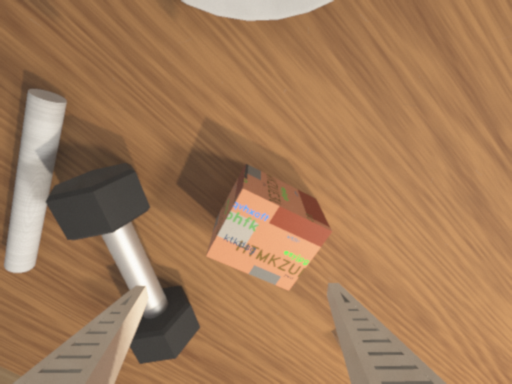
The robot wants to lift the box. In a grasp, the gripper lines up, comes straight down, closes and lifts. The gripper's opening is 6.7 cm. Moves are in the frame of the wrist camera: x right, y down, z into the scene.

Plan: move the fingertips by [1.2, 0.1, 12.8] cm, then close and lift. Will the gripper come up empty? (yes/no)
yes

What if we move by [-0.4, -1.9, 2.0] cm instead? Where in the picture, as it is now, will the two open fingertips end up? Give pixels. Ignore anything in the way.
[155, 232] and [305, 230]

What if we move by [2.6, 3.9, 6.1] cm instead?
[231, 320] and [343, 318]
